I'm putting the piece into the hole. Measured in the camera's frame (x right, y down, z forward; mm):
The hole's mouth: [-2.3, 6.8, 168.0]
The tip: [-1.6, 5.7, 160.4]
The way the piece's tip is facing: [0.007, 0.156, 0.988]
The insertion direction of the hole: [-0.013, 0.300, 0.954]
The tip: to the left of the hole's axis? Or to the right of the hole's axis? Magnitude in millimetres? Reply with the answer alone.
0.6 mm right
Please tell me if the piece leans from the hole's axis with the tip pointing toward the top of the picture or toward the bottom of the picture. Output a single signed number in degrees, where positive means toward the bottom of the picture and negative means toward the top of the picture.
-8.5
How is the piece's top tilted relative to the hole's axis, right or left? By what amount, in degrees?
1.1° left
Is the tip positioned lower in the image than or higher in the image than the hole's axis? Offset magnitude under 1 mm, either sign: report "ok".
lower
